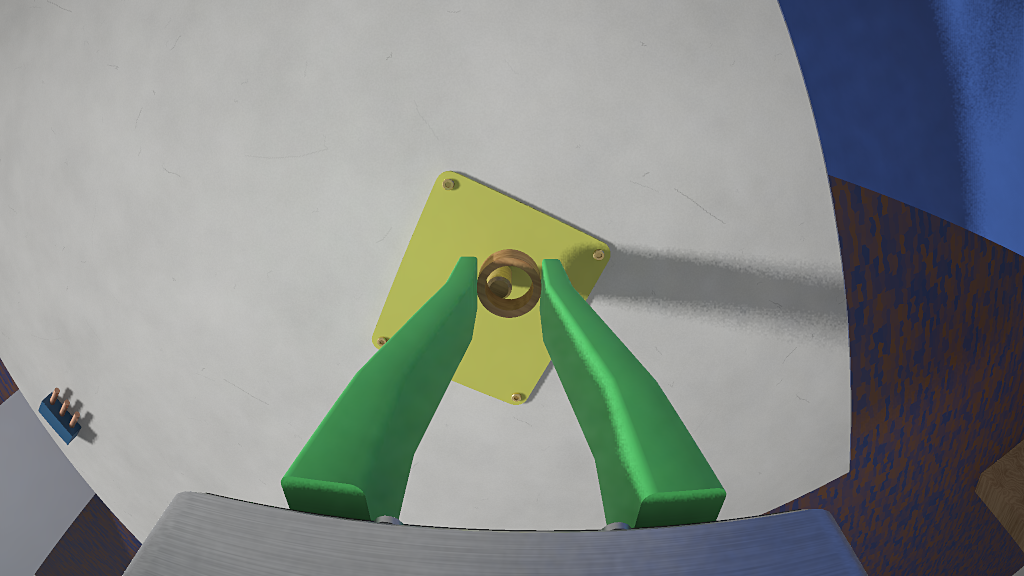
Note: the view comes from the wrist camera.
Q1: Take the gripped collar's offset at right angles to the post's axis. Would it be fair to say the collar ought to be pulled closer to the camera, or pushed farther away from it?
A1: pushed
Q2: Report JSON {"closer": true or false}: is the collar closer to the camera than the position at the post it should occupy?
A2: {"closer": true}
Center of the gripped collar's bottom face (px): (509, 278)
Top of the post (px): (499, 289)
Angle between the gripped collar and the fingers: 0.4°
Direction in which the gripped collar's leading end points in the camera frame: [0.01, -0.38, 0.92]
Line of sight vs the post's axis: 22.7°
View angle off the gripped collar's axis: 21.3°
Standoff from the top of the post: 0 mm
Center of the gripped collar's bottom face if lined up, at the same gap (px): (499, 289)
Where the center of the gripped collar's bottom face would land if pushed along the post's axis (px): (509, 278)
